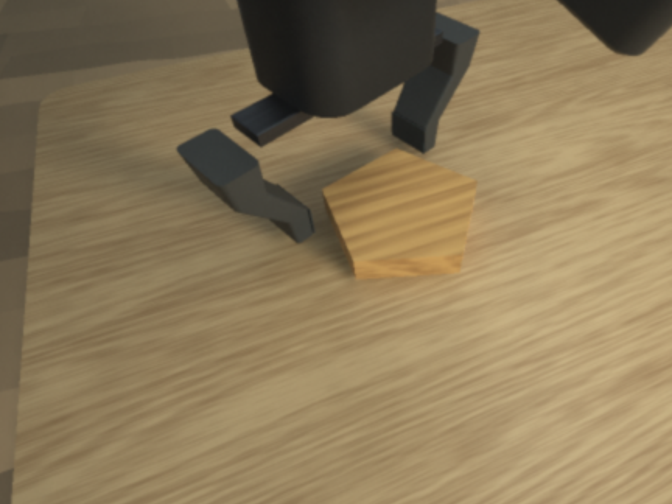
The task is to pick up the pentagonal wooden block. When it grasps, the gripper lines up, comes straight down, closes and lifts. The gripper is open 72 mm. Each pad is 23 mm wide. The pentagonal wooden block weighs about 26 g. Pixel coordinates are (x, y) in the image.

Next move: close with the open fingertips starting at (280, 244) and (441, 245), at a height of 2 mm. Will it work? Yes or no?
No
